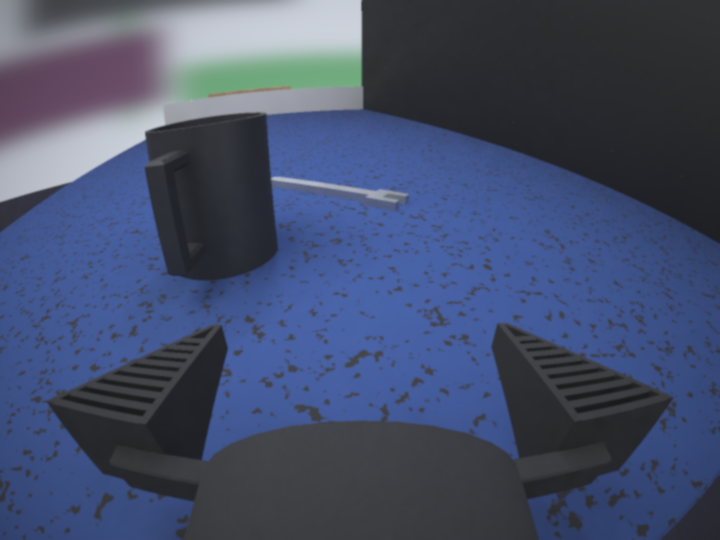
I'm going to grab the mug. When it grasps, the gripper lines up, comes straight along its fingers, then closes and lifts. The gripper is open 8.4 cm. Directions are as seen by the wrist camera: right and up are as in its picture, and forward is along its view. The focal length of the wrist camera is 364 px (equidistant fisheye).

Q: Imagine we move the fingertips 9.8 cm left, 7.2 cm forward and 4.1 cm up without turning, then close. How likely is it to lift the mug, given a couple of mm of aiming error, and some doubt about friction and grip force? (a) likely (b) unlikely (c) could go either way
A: a

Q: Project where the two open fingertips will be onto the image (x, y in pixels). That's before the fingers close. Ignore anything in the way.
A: (118, 236) and (249, 230)

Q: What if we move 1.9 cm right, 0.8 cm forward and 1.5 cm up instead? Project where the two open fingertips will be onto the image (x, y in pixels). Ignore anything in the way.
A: (287, 287) and (536, 285)

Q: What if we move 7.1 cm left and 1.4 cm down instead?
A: (69, 360) and (266, 381)

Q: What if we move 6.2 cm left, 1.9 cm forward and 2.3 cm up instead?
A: (109, 264) and (303, 262)

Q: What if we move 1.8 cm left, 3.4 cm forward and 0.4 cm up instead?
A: (213, 311) and (420, 312)

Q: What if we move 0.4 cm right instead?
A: (235, 337) and (504, 334)

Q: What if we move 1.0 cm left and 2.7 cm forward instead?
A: (226, 323) and (444, 323)

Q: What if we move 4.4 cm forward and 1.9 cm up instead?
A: (260, 274) and (458, 272)

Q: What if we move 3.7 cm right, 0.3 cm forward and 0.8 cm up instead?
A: (342, 312) and (585, 305)
